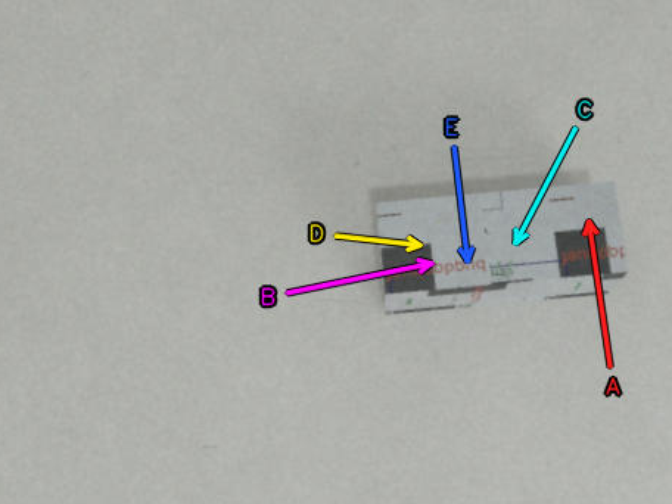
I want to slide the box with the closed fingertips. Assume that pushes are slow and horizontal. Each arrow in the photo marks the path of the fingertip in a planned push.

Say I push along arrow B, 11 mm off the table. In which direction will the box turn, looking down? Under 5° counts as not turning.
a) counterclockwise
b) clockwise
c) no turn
c
